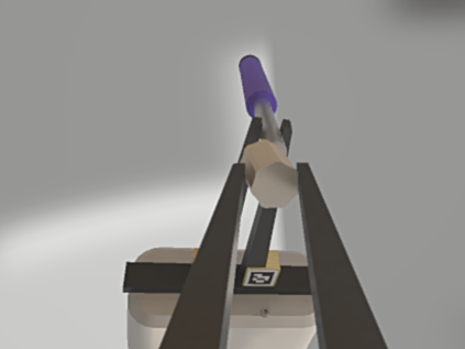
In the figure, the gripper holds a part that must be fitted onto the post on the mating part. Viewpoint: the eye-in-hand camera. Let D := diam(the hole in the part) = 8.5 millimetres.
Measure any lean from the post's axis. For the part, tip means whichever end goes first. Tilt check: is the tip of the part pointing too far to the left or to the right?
left
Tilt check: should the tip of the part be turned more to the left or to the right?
right
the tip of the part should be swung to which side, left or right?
right
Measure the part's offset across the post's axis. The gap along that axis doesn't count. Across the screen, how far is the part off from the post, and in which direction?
5.1 mm to the left
